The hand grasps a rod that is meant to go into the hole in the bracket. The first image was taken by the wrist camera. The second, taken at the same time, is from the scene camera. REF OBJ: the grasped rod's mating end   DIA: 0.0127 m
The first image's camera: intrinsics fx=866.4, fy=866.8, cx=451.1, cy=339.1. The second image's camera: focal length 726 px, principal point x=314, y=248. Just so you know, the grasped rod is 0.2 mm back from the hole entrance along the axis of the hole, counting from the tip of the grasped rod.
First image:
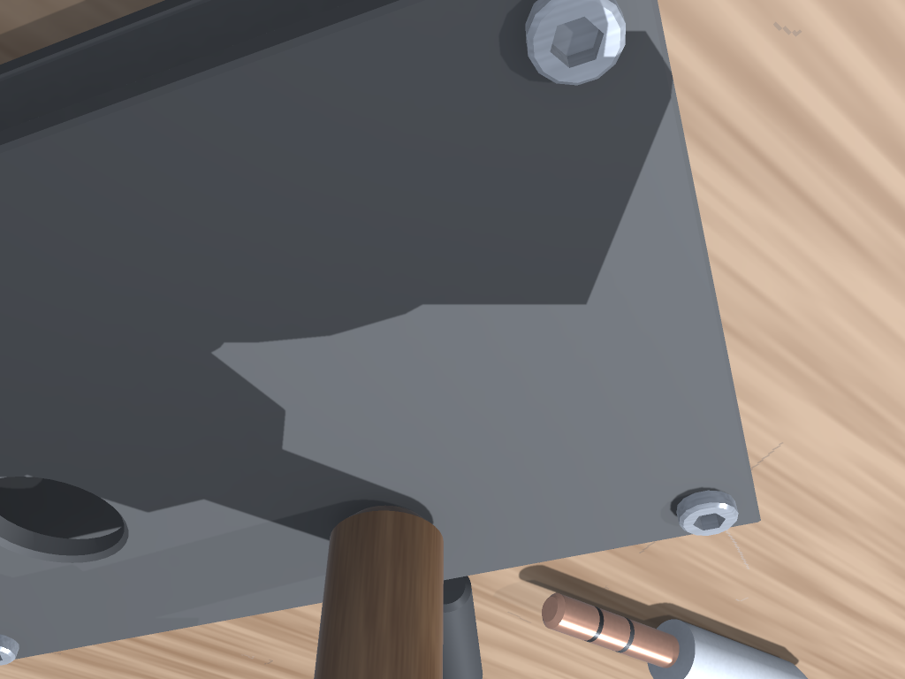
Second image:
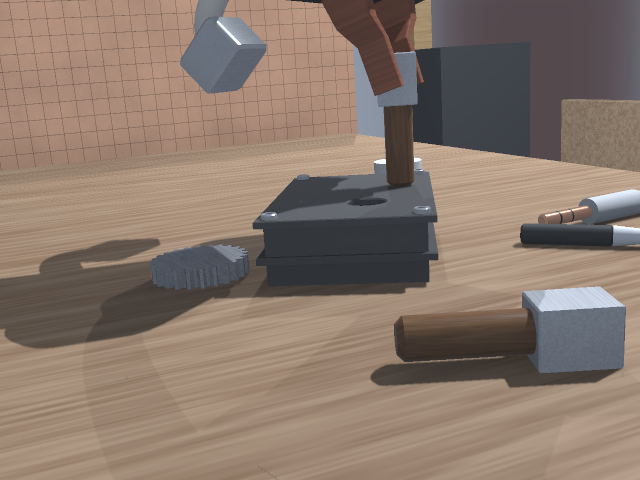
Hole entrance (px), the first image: x=48, y=522
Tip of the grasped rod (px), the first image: x=387, y=527
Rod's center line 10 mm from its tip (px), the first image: x=382, y=609
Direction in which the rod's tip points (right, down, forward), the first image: [0.00, -0.71, 0.70]
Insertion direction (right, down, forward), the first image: [0.00, -0.71, 0.70]
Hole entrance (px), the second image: x=366, y=201
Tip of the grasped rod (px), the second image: x=400, y=185
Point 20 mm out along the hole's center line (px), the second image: x=364, y=153
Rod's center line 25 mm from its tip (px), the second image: x=398, y=130
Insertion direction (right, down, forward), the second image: [0.07, 0.97, 0.24]
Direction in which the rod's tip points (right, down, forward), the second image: [0.07, 0.97, 0.24]
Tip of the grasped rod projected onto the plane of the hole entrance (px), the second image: x=400, y=185
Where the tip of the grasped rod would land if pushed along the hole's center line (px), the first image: x=387, y=526
